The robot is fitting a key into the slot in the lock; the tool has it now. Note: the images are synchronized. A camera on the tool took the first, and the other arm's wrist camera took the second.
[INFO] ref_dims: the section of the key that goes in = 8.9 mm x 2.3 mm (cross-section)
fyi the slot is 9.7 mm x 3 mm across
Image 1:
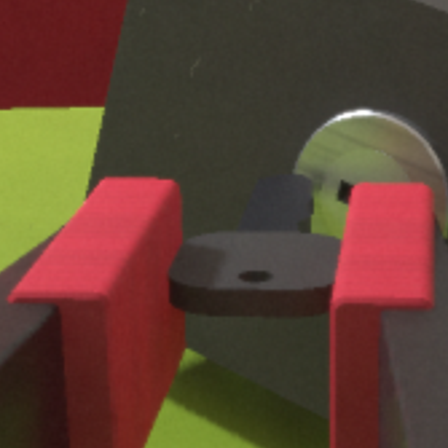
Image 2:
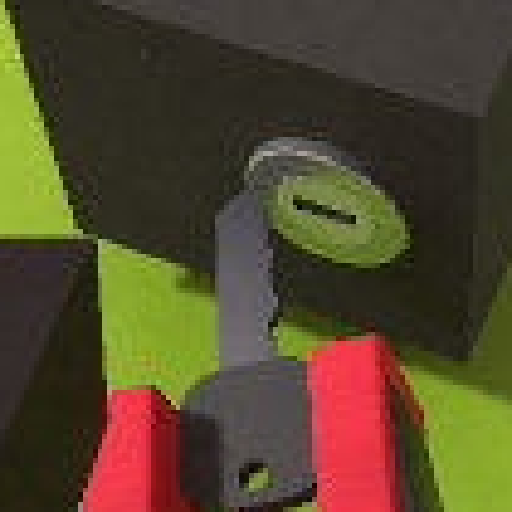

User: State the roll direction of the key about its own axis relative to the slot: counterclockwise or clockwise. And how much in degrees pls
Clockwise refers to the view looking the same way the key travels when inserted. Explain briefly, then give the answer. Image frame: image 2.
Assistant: Across its tip, its midline runs from (238,199) to (256,195)
Matched to the slot, that would run from (238,197) to (256,196)
So it's rolled about 15° counterclockwise
Final answer: 15 degrees counterclockwise
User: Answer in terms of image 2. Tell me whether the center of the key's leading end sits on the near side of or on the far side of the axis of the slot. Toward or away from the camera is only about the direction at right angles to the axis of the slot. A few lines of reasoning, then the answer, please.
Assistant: Image 2: tip at (247,197), slot at (324,211)
Image 1: tip at (292,181), slot at (367,202)
Let g be the gap along the axis, d the offset away from image 2's camera, and s the offset to the right in image 2
s ≈ -10.5 mm
In image 2 it looks 3.2 mm out along the axis: 0.86 g + 0.51 d + 0.01 s = 3.2
In image 1 it looks -5.9 mm across the axis (down is positive): 0.55 d + 0.84 s = -5.9
Solving: g = 0.7 mm, d = 5.3 mm
Final answer: Far side
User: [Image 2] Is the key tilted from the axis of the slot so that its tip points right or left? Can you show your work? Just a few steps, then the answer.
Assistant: Tip at (247,197)
30 mm back along its center line: (254,382)
If it were straight, that would be at (150,370)
The difference has a component of 96.4 px right
At about 7.63 px/mm, that's 96.4 / 7.63 = 12.6 mm
Its rear end leans asin(12.6 / 30) = 25° that way, so its tip points left
Final answer: Left
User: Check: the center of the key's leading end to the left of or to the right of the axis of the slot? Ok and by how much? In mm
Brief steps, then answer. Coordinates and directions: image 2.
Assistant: Tip at (247,197), slot at (324,211)
Gap along the axis ≈ 0.9 mm
Pushed straight in, it lands at (249,192)
Its miss has a component of 74.6 px left
Scale that way ≈ 7.08 px/mm
Offset = 74.6 / 7.08 = 10.5 mm
Final answer: 10.5 mm left
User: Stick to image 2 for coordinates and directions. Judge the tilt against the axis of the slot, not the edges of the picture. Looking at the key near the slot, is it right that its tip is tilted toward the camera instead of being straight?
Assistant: No
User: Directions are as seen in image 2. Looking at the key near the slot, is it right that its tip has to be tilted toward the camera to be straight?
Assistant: Yes
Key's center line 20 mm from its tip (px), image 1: (277,224)
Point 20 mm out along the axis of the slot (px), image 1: (291,226)
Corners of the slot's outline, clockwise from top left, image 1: (341,179), (400,205), (394,225), (335,199)
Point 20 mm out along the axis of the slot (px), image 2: (264,326)
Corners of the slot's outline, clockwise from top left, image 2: (292,195), (355,215), (356,228), (293,207)
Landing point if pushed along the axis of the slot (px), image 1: (295,180)
